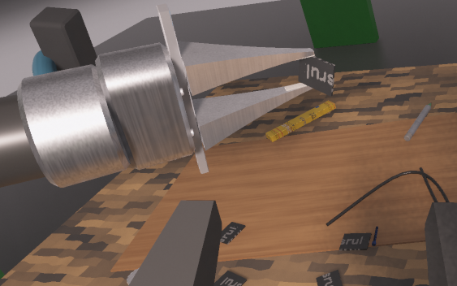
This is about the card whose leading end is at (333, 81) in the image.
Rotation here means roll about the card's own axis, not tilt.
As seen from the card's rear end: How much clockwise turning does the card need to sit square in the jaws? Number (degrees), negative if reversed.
11
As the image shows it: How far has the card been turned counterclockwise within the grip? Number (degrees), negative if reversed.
-11
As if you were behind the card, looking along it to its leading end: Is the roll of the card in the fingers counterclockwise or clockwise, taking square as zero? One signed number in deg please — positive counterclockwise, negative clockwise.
11
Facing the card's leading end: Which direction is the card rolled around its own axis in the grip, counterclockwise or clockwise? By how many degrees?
11° clockwise
